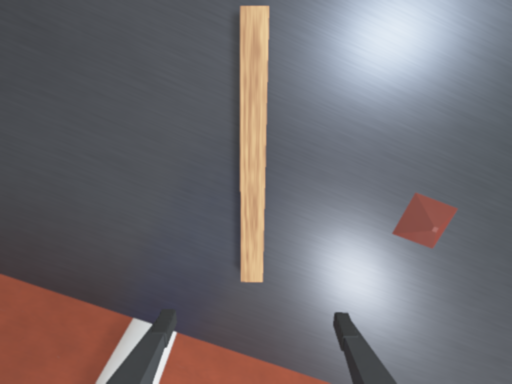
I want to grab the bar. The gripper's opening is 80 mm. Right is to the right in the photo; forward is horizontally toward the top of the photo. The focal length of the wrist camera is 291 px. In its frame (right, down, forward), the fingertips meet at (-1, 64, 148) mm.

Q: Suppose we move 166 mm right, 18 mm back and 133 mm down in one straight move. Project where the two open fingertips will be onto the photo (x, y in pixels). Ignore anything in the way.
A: (388, 235) and (472, 236)

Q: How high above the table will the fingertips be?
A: 15 mm

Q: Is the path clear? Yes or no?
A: Yes

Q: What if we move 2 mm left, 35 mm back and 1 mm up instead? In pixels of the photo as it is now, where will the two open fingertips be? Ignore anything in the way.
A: (178, 368) and (324, 371)

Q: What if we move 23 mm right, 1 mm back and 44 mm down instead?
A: (229, 270) and (351, 272)

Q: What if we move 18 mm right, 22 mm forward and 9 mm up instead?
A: (205, 290) and (380, 293)

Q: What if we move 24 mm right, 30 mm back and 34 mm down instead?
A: (231, 317) and (354, 319)

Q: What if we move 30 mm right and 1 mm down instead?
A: (235, 314) and (391, 317)

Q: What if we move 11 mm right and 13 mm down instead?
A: (203, 299) and (348, 302)
